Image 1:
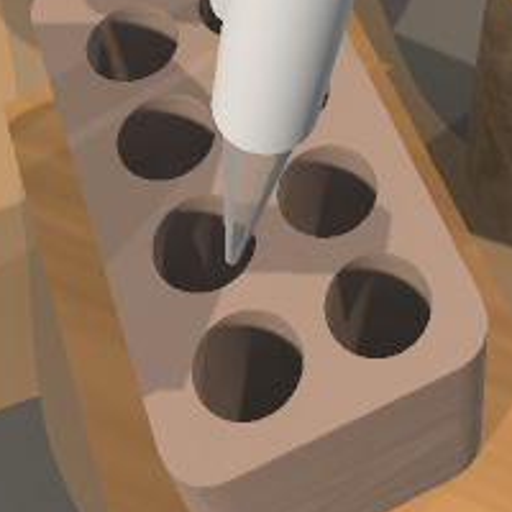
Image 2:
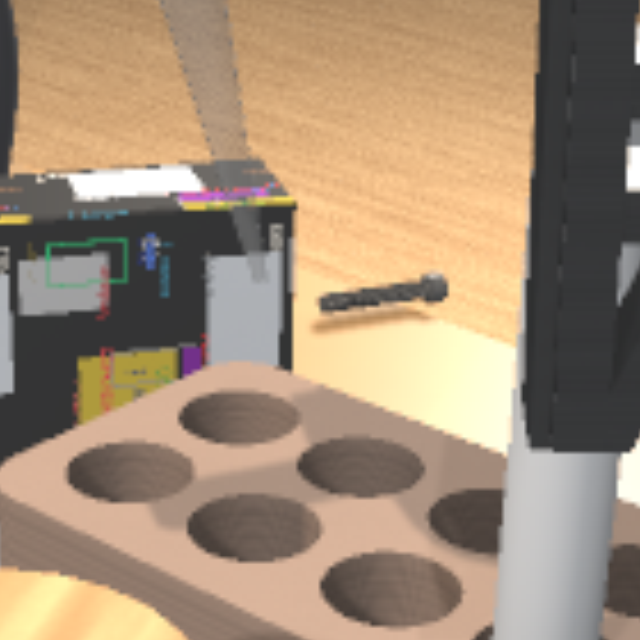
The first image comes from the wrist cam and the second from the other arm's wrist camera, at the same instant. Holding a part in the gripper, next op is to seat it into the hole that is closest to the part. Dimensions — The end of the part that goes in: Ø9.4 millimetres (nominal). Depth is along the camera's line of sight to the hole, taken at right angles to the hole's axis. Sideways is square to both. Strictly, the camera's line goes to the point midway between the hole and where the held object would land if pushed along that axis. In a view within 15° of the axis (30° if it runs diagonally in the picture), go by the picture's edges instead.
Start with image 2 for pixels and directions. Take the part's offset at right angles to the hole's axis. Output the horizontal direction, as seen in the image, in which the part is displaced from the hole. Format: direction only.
right
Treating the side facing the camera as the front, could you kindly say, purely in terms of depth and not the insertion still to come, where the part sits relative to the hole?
In front of it
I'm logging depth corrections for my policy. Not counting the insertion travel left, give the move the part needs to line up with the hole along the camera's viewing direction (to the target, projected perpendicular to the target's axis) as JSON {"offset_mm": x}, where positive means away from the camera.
{"offset_mm": 5}
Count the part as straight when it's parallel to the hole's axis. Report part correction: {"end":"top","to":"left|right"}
{"end":"top","to":"right"}
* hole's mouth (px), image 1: [247, 364]
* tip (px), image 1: [232, 257]
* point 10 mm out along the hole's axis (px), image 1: [239, 337]
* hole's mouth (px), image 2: [239, 416]
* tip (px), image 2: [260, 279]
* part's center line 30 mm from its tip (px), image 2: [206, 54]
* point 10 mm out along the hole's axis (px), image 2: [240, 349]
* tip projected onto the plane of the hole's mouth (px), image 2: [257, 435]
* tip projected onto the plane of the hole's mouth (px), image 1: [251, 323]
